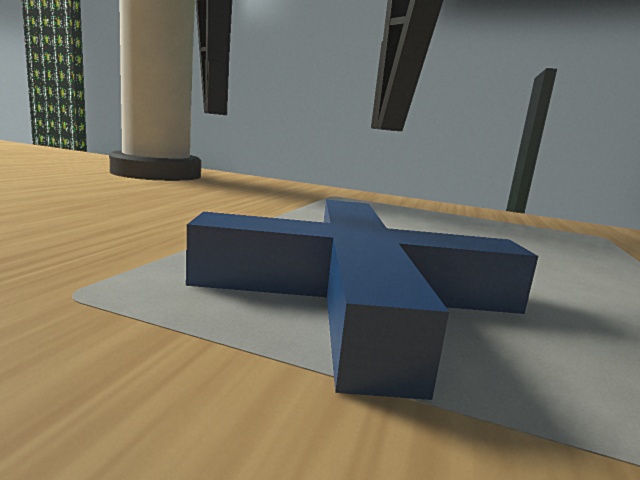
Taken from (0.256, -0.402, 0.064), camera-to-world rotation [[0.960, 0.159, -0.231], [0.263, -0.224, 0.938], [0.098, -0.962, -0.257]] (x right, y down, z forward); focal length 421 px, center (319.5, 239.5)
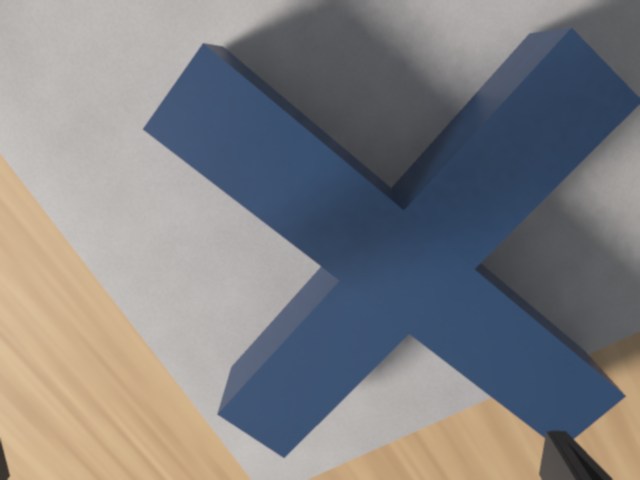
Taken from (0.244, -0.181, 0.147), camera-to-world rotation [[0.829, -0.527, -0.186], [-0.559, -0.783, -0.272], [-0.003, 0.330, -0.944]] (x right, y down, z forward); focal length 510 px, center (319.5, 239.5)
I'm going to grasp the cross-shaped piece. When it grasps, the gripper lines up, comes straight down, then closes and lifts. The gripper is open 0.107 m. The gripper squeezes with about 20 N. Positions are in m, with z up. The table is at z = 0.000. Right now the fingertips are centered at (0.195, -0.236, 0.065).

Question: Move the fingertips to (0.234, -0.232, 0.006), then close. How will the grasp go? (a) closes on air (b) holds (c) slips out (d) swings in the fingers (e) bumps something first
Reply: b
